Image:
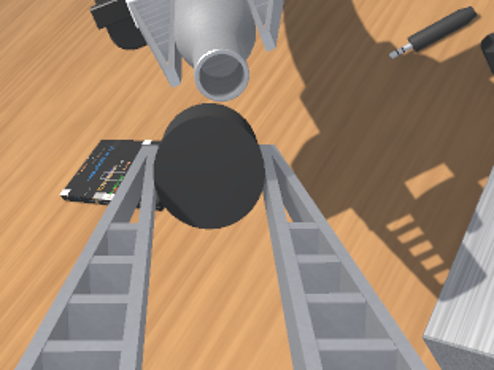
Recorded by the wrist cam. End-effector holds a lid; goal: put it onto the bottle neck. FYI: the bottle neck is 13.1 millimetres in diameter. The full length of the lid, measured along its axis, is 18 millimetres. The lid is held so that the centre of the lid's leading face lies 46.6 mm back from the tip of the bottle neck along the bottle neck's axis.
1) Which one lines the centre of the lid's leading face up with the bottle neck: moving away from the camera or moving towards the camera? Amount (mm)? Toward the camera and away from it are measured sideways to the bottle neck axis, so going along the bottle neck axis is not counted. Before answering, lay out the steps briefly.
Leading end at [209, 151], bottle neck at [221, 75]
Gap along the axis ≈ 46.6 mm
Pushed straight on, it lands at [202, 68]
Its miss has a component of 9.3 px towards the camera
Scale that way ≈ 4.05 px/mm
Offset = 9.3 / 4.05 = 2.3 mm
Answer: 2.3 mm away

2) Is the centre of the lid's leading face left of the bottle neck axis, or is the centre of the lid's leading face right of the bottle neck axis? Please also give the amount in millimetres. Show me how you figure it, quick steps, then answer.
Leading end at [209, 151], bottle neck at [221, 75]
Gap along the axis ≈ 46.6 mm
Pushed straight on, it lands at [202, 68]
Its miss has a component of 18.2 px left
Scale that way ≈ 4.25 px/mm
Offset = 18.2 / 4.25 = 4.3 mm
Answer: 4.3 mm left

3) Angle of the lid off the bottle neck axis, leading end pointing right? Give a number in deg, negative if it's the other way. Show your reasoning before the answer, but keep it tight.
Leading end at [209, 151]
10 mm back along its center line: [209, 162]
If it were straight, that would be at [211, 177]
The difference has a component of 0.5 px left
At about 6.13 px/mm, that's 0.5 / 6.13 = 0.1 mm
Its rear end leans asin(0.1 / 10) = 1° that way, so its leading end points right
Answer: 1

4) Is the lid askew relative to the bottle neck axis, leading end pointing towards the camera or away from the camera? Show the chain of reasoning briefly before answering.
If it were straight, the lid would be seen about 24° from end-on
It's seen about 10° from end-on
Its rear end leans 24 - 10 = 14° towards the camera, so its leading end points away from the camera
Answer: Away

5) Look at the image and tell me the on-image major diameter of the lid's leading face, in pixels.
98

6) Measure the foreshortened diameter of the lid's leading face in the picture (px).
97

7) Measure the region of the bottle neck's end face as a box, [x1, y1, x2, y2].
[194, 49, 249, 102]

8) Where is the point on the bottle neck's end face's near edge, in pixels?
[218, 49]

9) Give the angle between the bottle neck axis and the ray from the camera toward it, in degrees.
19

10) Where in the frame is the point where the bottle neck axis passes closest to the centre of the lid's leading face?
[235, 161]
